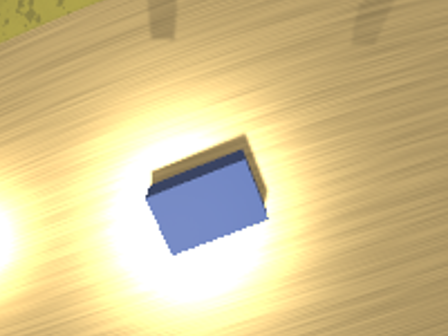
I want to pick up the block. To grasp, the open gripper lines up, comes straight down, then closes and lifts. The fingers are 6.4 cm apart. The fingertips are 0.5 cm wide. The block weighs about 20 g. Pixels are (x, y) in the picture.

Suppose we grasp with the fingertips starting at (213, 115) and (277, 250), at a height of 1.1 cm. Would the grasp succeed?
Yes
